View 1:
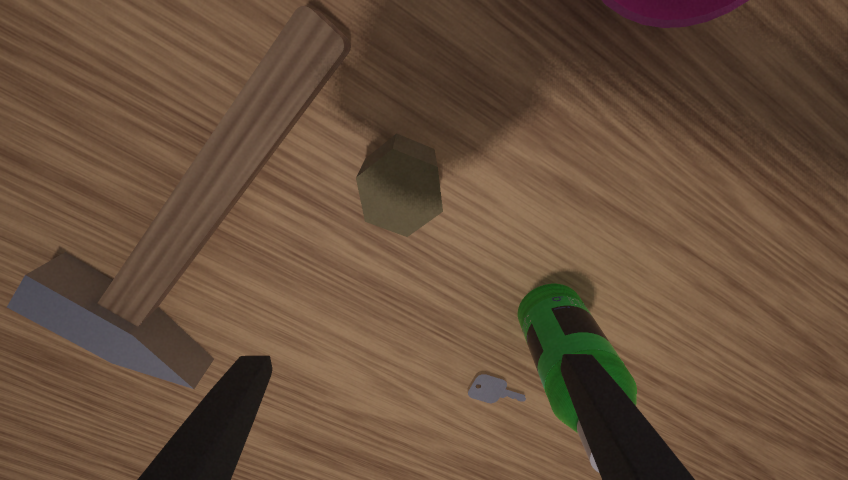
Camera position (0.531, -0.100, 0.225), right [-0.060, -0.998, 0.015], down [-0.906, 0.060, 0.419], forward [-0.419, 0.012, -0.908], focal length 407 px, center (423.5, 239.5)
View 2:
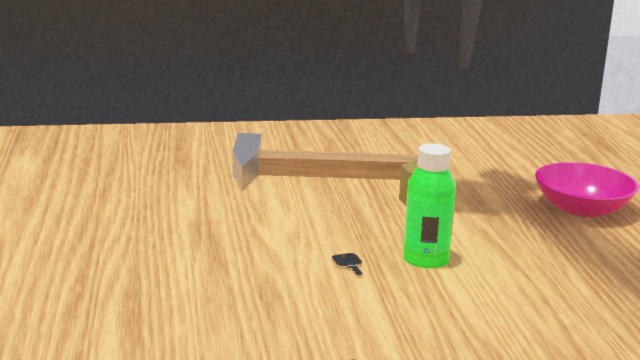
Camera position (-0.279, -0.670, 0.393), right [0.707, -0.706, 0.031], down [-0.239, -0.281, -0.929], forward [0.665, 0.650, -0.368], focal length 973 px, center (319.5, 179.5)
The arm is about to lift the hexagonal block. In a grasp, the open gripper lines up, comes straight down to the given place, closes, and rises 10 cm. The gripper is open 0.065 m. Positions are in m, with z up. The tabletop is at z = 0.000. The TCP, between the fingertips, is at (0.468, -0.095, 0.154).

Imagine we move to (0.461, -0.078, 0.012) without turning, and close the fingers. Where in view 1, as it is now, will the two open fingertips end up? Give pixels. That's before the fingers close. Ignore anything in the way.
(326, 195) and (444, 195)

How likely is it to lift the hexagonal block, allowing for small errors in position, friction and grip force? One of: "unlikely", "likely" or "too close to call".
likely
